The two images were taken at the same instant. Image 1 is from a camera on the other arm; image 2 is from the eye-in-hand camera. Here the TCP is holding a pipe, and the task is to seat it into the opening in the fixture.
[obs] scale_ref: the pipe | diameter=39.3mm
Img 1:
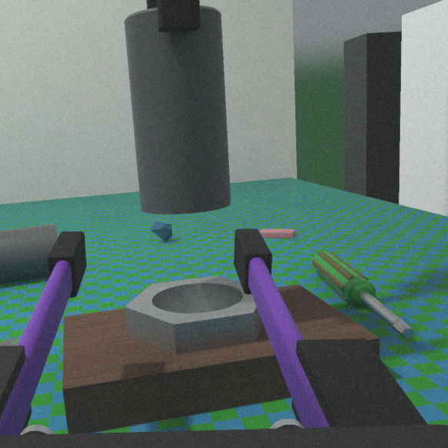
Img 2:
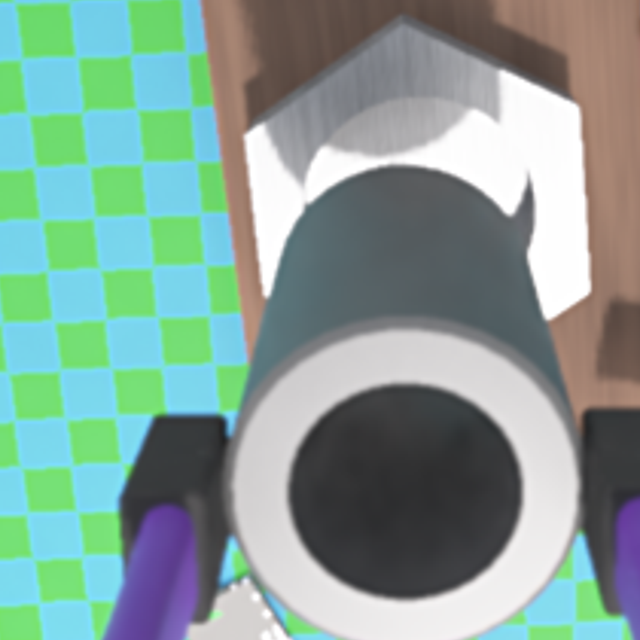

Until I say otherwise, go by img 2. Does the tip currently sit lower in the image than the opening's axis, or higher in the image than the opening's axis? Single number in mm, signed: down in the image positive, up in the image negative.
1.8

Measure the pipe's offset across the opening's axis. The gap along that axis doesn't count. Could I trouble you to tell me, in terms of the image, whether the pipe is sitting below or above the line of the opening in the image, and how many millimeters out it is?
Below, 1.8 mm

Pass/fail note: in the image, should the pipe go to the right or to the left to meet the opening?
To the right

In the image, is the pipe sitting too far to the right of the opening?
No

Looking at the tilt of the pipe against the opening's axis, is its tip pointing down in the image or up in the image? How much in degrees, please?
0°
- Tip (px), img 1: [185, 206]
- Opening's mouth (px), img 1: [197, 297]
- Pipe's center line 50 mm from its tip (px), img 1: [177, 87]
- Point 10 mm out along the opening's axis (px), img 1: [195, 275]
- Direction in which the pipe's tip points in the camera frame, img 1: [0.07, 0.97, 0.21]
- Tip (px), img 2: [404, 291]
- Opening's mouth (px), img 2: [420, 215]
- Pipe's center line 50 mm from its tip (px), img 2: [405, 405]
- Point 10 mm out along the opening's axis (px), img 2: [420, 229]
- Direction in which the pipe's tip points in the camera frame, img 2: [-0.03, -0.36, 0.93]
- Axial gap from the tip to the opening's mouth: 40.9 mm
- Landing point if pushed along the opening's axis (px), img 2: [403, 225]
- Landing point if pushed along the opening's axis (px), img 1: [192, 295]
